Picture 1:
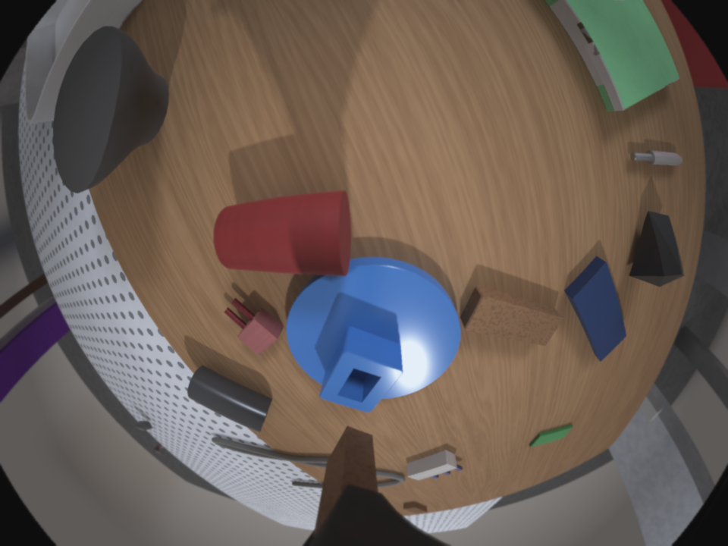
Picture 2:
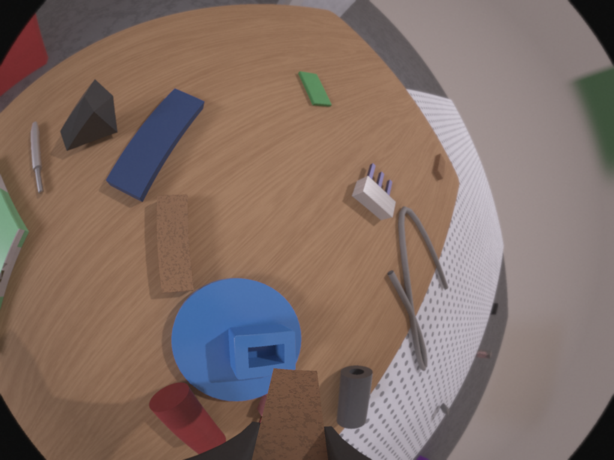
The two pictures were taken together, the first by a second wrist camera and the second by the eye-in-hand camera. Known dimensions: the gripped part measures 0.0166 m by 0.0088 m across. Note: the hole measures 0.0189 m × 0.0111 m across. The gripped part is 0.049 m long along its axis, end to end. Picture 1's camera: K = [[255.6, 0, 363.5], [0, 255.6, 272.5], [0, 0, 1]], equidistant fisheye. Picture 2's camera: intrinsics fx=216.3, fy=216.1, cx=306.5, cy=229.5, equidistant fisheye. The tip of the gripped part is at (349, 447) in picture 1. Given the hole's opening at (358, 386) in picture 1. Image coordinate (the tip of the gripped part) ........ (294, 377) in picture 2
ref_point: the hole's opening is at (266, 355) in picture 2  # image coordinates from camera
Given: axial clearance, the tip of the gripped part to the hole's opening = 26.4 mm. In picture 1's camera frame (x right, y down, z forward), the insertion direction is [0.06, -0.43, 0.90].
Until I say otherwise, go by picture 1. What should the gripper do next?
Tilt the gripped part's rear end 30 deg to the far side, pivoting on its tip. Move the gripped part 1.7 mm to the near side. Then slide it straight in.
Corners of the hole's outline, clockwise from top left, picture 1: (353, 368), (381, 377), (362, 402), (337, 395)
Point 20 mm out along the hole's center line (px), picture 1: (353, 429)
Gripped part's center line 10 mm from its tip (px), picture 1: (348, 465)
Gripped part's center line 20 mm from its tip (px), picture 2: (292, 411)
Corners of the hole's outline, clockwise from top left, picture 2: (247, 347), (284, 343), (284, 363), (248, 368)
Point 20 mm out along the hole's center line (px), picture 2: (283, 372)
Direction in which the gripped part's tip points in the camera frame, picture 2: [-0.02, 0.07, 1.00]
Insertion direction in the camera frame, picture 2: [-0.50, 0.16, 0.85]
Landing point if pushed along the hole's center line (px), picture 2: (270, 355)
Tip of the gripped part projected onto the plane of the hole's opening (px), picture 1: (356, 389)
